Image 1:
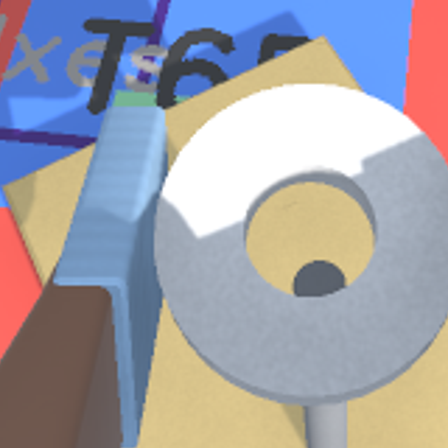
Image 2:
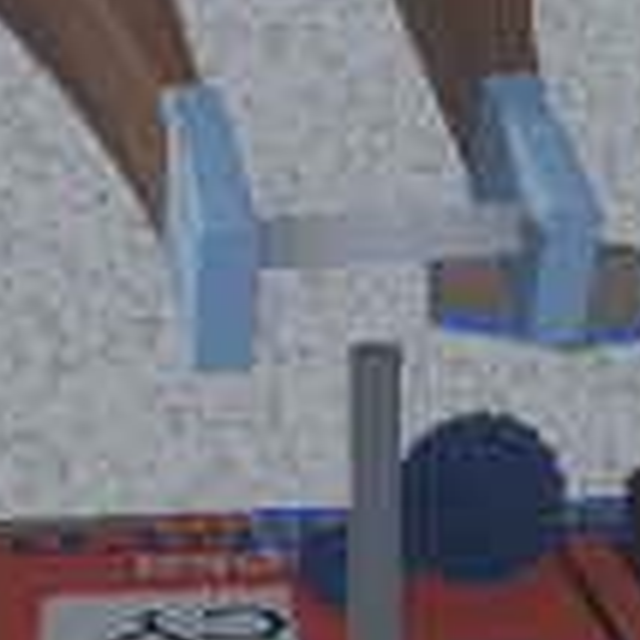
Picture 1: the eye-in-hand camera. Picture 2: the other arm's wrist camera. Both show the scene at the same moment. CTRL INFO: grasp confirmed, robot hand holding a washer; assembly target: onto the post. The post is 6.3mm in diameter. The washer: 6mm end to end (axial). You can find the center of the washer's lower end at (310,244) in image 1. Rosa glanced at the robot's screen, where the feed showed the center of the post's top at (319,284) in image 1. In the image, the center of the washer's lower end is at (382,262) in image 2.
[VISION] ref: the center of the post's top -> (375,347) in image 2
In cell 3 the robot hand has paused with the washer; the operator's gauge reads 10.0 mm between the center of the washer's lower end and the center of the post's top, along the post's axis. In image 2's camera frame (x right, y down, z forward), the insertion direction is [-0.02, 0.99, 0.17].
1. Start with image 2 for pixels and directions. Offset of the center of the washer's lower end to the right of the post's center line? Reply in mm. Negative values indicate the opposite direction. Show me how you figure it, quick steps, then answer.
Lower end at (382,262), post at (375,347)
Gap along the axis ≈ 10.0 mm
Pushed straight on, it lands at (382,346)
Its miss has a component of 6.9 px right
Scale that way ≈ 8.56 px/mm
Offset = 6.9 / 8.56 = 0.8 mm
Final answer: 0.8
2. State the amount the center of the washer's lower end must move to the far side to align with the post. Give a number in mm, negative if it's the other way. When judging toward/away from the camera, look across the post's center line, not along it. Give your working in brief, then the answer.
Image 2: lower end at (382,262), post at (375,347)
Image 1: lower end at (310,244), post at (319,284)
Let g be the gap along the axis, d the offset away from image 2's camera, and s the offset to the right in image 2
s ≈ 0.8 mm
In image 2 it looks 9.8 mm out along the axis: 0.98 g + 0.2 d = 9.8
In image 1 it looks 4.1 mm out along the axis: 0.41 g - 0.88 d + 0.25 s = 4.1
Solving: g = 10.0 mm, d = 0.2 mm
Final answer: -0.2
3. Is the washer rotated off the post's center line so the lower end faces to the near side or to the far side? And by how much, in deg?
Near side, 10°
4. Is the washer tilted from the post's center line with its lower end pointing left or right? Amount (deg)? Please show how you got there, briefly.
Lower end at (382,262)
10 mm back along its center line: (377,177)
If it were straight, that would be at (382,178)
The difference has a component of 5.7 px left
At about 8.63 px/mm, that's 5.7 / 8.63 = 0.7 mm
Its top leans asin(0.7 / 10) = 4° that way, so its lower end points right
Final answer: Right, 4°
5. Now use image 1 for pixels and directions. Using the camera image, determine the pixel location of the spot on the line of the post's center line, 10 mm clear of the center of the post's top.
(317,244)
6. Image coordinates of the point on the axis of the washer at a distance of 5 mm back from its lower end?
(310,231)
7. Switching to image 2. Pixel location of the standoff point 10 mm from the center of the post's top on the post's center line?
(375,263)
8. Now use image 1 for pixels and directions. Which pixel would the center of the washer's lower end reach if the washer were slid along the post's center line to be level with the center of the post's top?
(312,284)
